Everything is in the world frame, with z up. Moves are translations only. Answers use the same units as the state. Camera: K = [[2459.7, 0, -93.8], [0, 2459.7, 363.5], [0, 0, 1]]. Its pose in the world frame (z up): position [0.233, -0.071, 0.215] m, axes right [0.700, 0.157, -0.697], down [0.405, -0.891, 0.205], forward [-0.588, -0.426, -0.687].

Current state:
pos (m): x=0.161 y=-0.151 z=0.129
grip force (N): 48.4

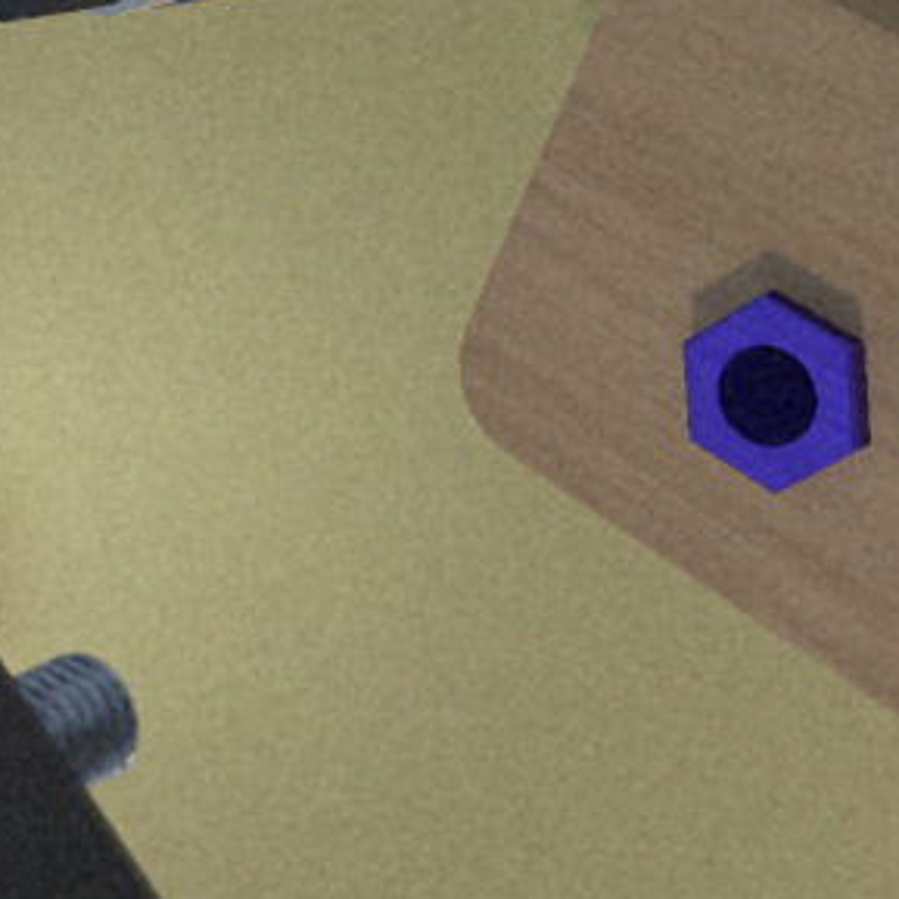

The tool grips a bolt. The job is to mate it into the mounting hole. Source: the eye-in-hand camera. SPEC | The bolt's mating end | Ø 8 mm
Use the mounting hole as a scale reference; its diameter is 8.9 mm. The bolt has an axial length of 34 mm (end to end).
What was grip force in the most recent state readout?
48.4 N
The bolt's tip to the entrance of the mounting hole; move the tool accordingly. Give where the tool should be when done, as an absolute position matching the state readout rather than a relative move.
x=0.161 y=-0.151 z=0.041
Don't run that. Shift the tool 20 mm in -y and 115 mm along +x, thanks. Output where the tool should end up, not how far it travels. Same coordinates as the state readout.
x=0.276 y=-0.171 z=0.129
